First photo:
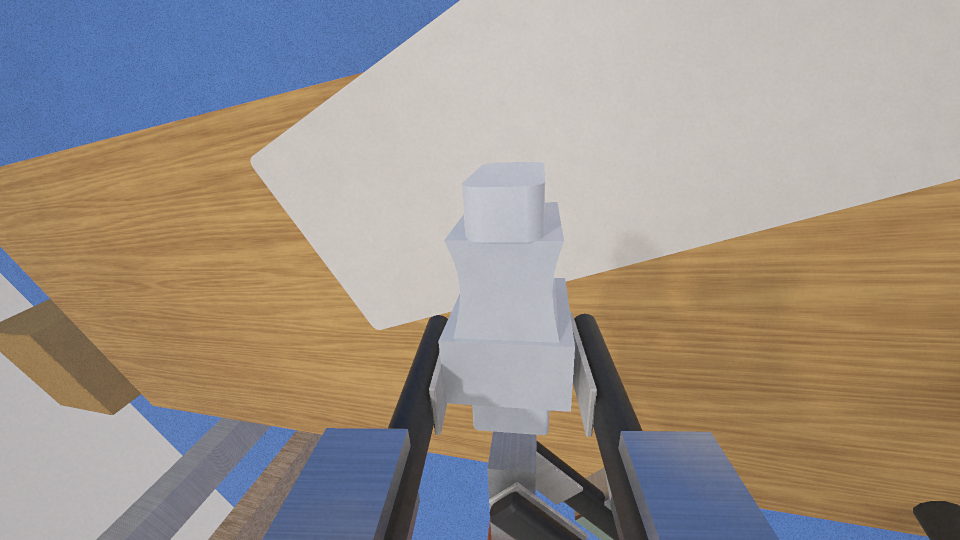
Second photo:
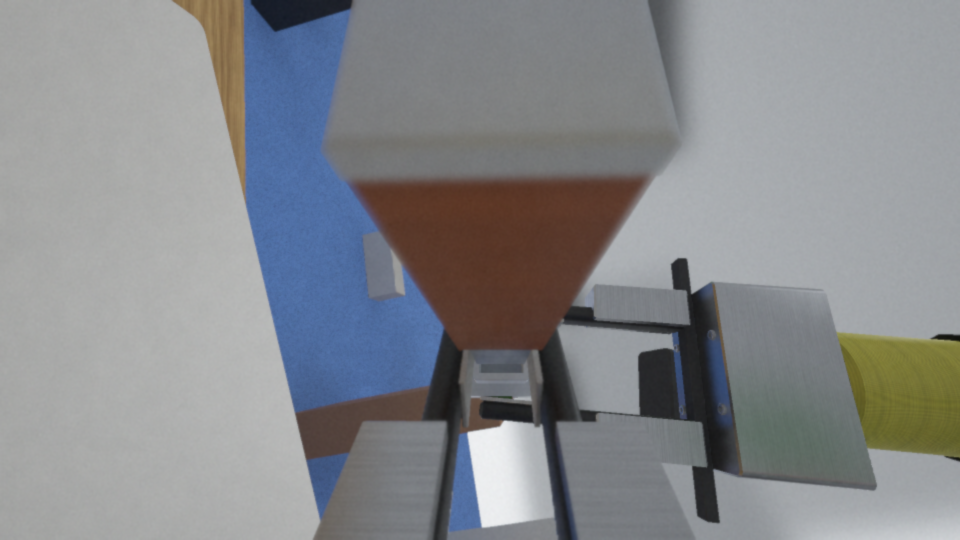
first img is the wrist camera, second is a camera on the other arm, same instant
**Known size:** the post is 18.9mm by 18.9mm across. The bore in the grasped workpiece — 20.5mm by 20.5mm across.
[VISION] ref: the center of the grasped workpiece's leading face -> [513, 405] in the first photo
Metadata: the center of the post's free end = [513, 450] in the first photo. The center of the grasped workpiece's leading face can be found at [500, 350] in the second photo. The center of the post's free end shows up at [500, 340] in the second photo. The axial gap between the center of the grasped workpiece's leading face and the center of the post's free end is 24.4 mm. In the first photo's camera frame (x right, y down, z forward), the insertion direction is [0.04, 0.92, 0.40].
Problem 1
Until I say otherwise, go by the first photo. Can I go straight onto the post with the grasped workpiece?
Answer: Yes. It's lined up and straight, so slide it straight on.
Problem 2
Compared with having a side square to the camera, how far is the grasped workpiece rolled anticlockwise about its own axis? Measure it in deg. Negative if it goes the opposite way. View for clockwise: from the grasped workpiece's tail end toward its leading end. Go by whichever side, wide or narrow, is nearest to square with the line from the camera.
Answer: -5
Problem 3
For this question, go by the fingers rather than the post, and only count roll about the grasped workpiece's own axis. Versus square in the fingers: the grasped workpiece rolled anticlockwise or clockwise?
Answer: clockwise
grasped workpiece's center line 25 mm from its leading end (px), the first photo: [511, 351]
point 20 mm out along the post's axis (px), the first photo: [512, 413]
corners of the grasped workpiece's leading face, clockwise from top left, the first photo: [483, 379], [547, 383], [548, 436], [472, 430]
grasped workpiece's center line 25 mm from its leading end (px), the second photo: [501, 357]
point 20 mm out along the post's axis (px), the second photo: [500, 348]
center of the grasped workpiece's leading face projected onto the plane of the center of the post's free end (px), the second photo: [500, 340]
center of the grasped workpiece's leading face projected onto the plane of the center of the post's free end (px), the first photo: [513, 450]
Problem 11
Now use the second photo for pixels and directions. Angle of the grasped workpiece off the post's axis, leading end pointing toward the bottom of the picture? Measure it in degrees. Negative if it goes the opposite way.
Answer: 0
